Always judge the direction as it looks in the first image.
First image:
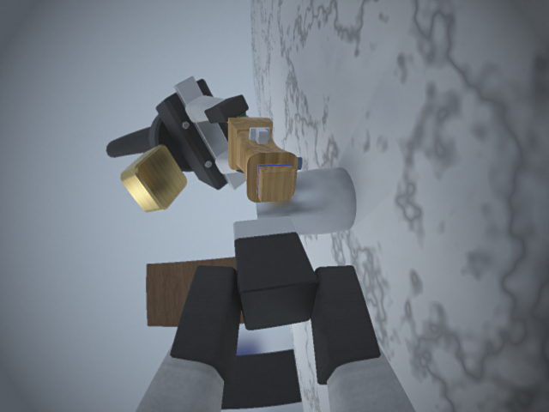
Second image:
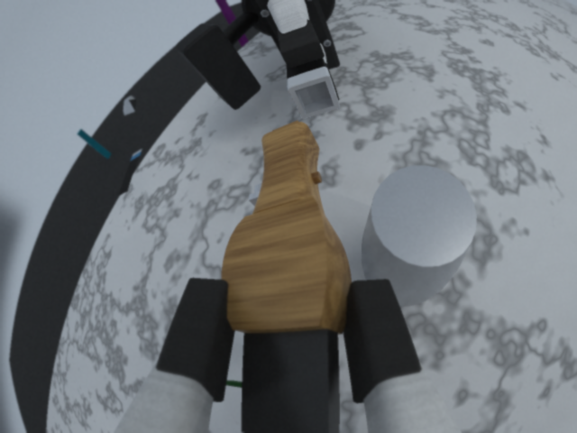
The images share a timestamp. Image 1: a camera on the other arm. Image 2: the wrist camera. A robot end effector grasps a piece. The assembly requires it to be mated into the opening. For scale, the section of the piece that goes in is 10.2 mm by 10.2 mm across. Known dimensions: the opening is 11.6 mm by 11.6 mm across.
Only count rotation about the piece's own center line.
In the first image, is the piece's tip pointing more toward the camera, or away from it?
Toward

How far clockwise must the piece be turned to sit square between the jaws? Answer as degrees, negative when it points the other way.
-26

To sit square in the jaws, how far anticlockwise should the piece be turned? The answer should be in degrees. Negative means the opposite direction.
26
